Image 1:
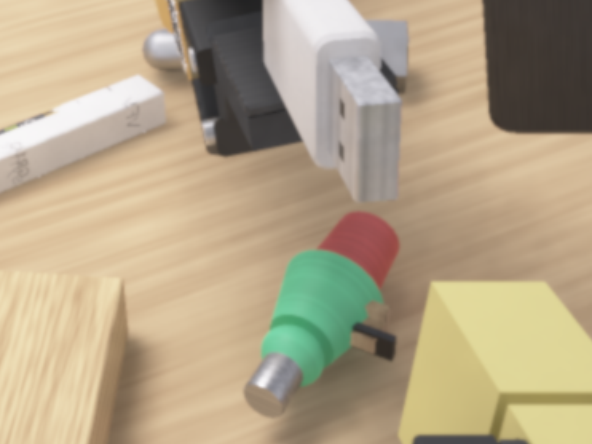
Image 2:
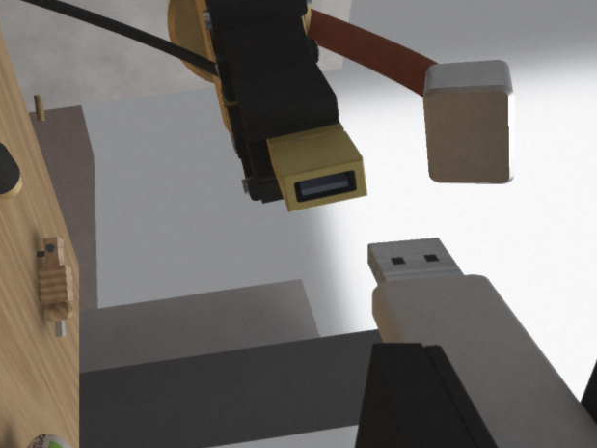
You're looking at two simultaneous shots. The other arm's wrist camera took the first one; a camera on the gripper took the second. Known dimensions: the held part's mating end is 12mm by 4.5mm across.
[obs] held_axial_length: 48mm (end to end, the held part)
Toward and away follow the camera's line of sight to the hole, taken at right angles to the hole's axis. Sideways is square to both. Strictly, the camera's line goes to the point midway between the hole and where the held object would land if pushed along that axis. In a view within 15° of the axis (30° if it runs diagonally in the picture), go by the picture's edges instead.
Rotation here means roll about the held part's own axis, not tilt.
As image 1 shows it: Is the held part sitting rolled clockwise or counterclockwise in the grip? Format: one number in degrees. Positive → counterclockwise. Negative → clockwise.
-7

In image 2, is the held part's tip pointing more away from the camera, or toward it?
away
